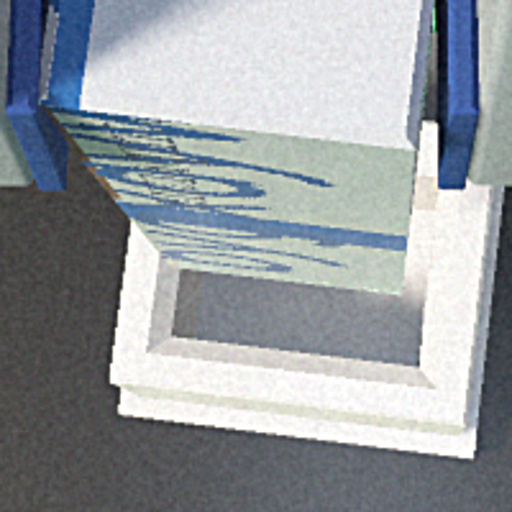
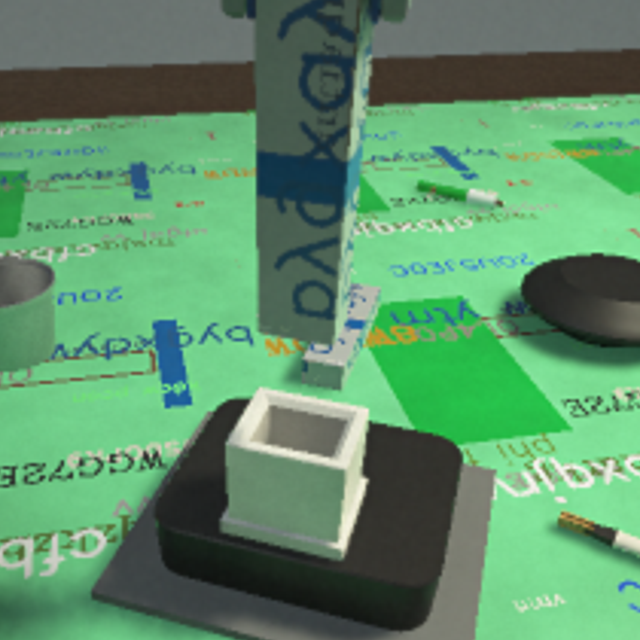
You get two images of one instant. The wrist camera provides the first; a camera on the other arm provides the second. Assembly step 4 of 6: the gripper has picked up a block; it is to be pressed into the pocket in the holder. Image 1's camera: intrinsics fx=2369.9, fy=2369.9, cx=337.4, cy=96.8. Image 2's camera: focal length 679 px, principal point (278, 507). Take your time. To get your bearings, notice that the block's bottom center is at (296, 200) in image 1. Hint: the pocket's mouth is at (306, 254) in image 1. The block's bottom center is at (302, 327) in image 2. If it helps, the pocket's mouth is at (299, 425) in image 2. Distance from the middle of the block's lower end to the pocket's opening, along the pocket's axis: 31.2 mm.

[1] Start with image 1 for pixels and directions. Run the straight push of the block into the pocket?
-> Yes. It's lined up and straight, so push it straight in.
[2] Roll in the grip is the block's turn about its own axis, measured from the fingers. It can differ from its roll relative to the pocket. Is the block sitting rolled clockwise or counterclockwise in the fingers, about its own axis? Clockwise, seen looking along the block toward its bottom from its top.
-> clockwise
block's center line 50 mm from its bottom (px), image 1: (268, 93)
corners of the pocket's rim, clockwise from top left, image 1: (195, 144), (442, 174), (419, 366), (169, 335)
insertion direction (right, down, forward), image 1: [0.02, 0.18, 0.98]
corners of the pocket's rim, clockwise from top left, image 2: (269, 398), (348, 414), (332, 453), (248, 436)
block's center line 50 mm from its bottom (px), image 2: (312, 100)
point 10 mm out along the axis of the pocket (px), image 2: (301, 395)
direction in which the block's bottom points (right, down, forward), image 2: [-0.01, 0.71, 0.70]
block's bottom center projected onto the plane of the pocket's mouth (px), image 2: (298, 427)
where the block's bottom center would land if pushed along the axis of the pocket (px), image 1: (307, 243)
